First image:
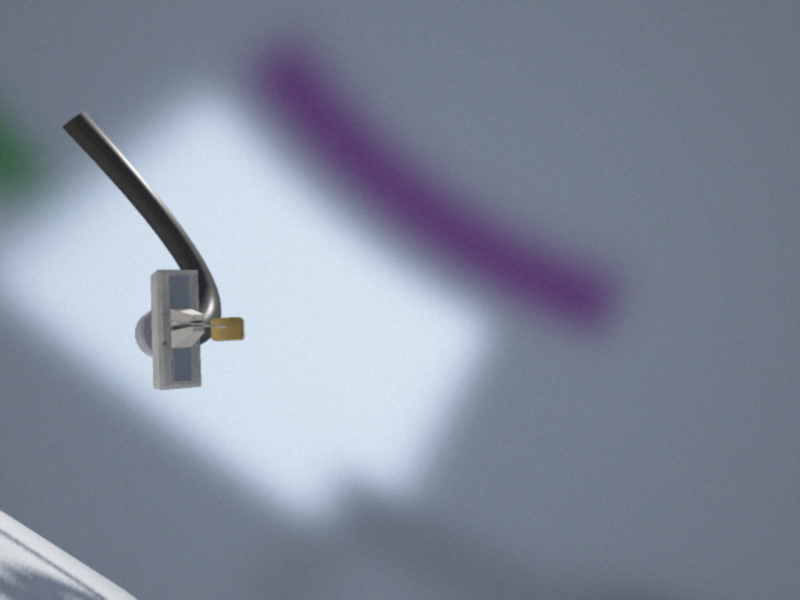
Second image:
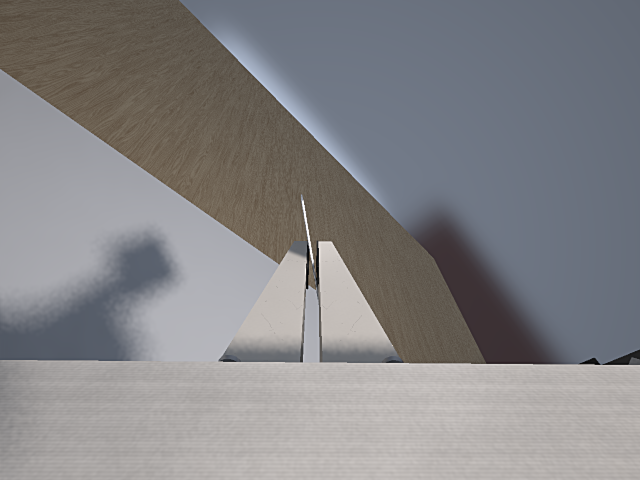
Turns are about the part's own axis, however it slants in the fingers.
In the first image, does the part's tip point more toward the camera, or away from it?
Toward
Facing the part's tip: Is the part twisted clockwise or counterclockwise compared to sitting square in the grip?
Clockwise
